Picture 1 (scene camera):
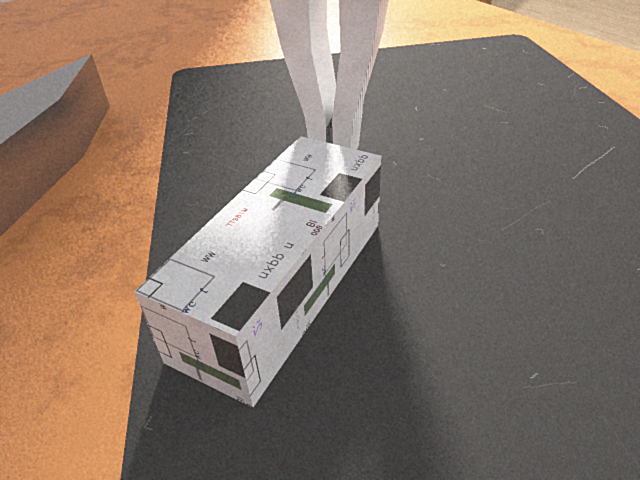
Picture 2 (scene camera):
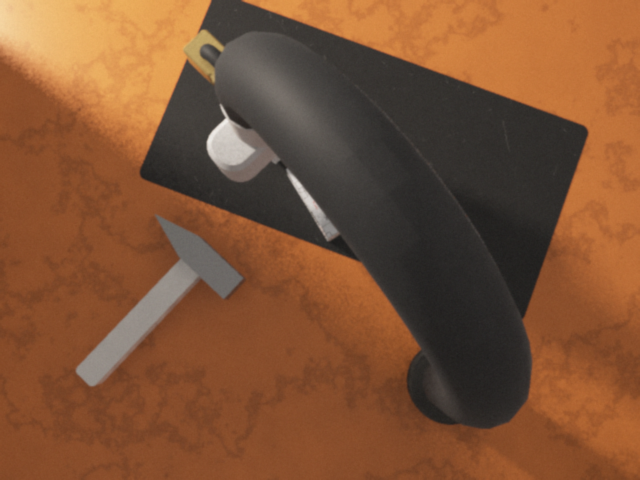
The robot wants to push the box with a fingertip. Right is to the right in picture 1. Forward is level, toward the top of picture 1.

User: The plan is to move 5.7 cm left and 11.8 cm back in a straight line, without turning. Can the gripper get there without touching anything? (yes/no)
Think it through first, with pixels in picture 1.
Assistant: Path of the gripper's tip: (336, 154) to (146, 382)
Height above the table: 0.8 cm to 0.8 cm
After 1.8 cm, a finger hits the box at (300, 136).
Answer: no
